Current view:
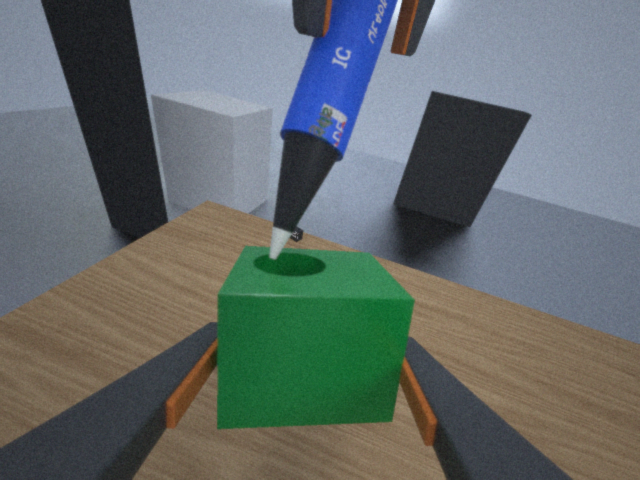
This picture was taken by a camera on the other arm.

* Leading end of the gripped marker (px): (272, 258)
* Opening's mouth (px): (290, 263)
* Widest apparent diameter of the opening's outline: 73 px
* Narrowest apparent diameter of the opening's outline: 23 px
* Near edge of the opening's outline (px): (291, 276)
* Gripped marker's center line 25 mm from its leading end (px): (302, 174)
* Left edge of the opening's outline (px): (253, 261)
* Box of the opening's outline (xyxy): [253, 252, 326, 276]
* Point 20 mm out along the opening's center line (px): (295, 194)
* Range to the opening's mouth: 8.2 cm
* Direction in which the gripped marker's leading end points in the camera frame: [-0.33, 0.94, -0.03]
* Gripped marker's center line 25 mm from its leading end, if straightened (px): (277, 165)
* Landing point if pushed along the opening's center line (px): (272, 265)

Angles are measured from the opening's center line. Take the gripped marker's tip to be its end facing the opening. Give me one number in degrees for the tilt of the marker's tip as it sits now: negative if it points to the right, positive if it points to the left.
+16°

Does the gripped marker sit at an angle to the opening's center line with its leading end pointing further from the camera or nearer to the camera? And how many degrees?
Nearer, 13 deg

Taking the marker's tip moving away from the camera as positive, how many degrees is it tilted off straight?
-13°

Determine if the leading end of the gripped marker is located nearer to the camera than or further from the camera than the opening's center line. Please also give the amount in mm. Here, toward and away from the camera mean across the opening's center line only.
Nearer, 2.3 mm

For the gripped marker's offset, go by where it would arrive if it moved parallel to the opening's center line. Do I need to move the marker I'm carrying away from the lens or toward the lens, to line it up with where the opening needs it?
I need to move it away from the lens.
